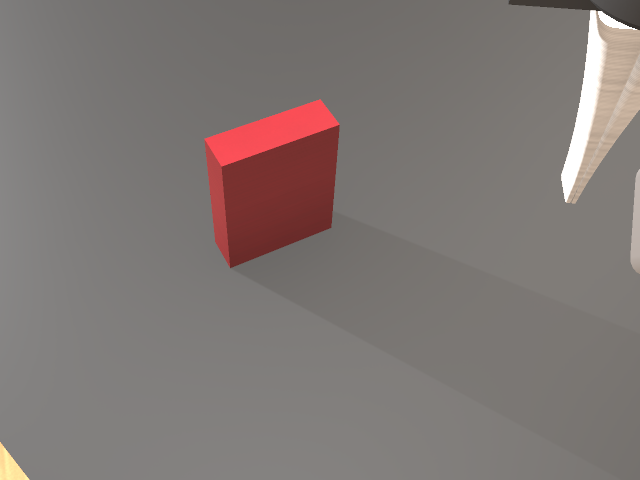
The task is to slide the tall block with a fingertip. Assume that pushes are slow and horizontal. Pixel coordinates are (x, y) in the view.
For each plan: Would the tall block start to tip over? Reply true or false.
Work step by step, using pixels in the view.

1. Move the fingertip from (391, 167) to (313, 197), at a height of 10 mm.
Center of mass: (273, 187)
The push is 10 mm up, and the edge of the base is 26 mm past the center of mass.
Tipping takes table friction over about 2.6, and most tables have less.
Answer: false
